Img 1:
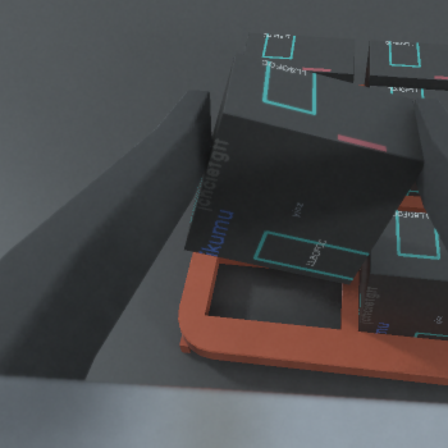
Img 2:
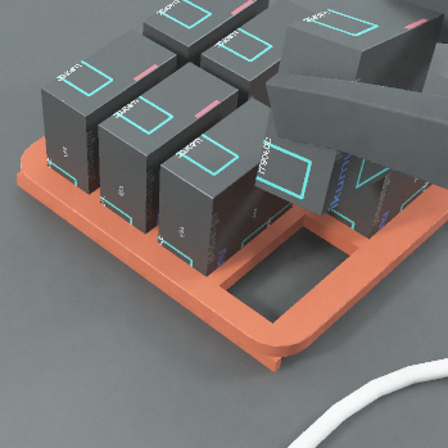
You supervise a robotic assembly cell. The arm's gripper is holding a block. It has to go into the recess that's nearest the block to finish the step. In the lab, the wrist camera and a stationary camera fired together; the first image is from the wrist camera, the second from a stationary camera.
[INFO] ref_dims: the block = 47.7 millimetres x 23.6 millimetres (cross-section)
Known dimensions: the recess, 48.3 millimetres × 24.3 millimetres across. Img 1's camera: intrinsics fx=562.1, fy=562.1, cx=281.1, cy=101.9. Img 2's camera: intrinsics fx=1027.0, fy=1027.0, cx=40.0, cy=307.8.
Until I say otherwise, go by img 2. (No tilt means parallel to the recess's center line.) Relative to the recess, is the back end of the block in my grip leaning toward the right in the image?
Yes

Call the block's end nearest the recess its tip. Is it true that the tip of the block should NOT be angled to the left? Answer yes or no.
yes

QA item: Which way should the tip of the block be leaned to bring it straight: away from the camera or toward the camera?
The tip should be leaned 16.9° away from the camera.

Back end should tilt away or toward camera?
toward

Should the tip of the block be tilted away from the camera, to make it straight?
Yes

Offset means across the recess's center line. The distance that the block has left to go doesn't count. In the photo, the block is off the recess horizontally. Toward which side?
The right side

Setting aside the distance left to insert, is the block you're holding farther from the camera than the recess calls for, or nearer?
Nearer

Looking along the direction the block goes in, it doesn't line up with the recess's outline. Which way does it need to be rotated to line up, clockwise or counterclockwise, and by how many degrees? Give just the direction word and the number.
clockwise 2.8

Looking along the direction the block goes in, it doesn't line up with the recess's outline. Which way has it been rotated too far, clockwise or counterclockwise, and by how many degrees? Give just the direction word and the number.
counterclockwise 2.8

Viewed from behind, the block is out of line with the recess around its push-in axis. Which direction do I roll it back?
Clockwise
